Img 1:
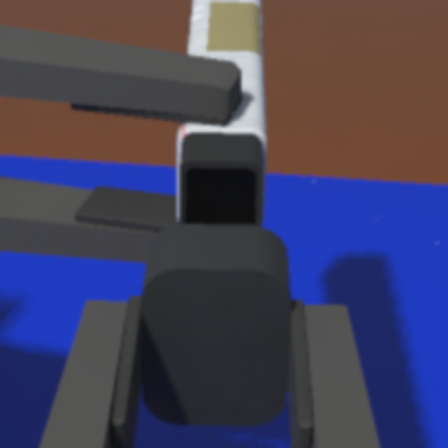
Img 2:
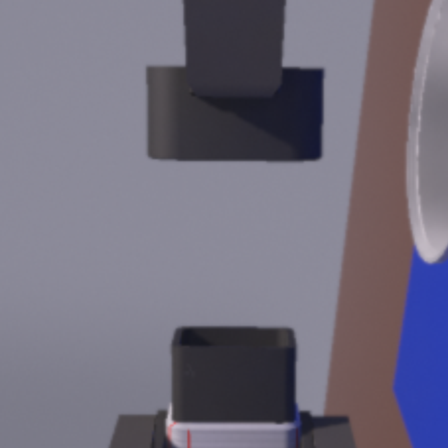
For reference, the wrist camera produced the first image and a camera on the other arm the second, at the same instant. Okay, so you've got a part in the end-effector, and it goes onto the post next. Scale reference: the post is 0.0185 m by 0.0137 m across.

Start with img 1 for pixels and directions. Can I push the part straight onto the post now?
Yes. It's lined up and straight, so slide it straight on.
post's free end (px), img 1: (220, 212)
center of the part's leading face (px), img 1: (217, 300)
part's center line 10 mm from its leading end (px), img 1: (215, 338)
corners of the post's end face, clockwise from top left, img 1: (178, 160), (263, 162), (260, 262), (178, 261)
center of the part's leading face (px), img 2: (235, 155)
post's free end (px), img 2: (234, 336)
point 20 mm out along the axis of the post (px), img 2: (235, 206)
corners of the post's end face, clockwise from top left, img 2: (176, 326), (293, 326), (297, 348), (170, 347)
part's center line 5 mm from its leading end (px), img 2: (235, 121)
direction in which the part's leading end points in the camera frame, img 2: [-0.01, 0.98, 0.21]
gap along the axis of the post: 27.5 mm
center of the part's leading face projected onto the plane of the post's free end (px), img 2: (234, 336)
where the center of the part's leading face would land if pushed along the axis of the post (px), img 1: (220, 212)
